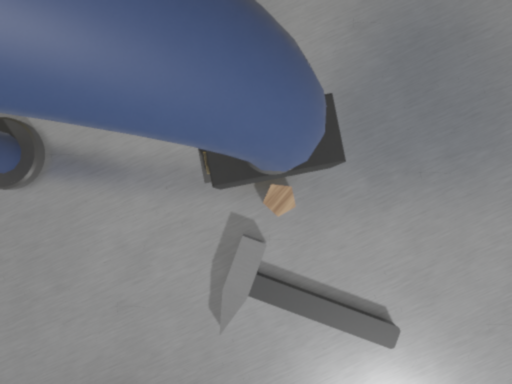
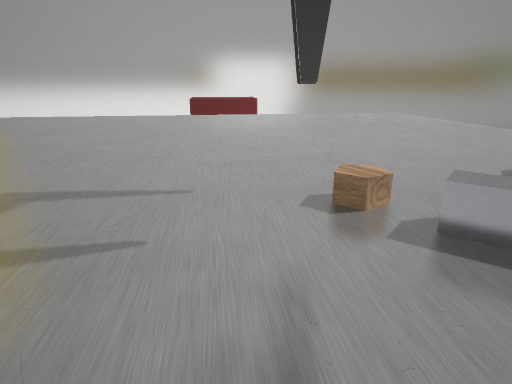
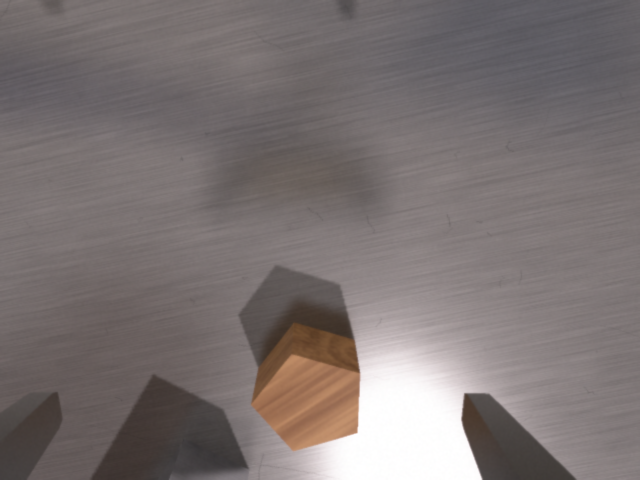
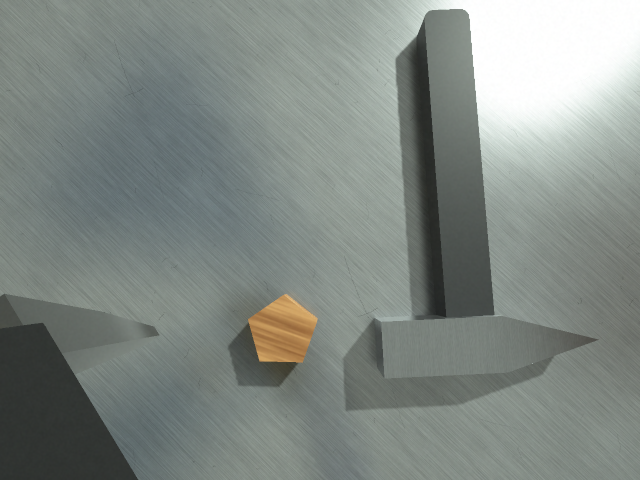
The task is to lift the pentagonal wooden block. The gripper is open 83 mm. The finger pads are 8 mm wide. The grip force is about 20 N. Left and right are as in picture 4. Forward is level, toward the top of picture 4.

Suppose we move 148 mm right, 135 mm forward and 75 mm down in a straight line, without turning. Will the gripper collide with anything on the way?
Yes.
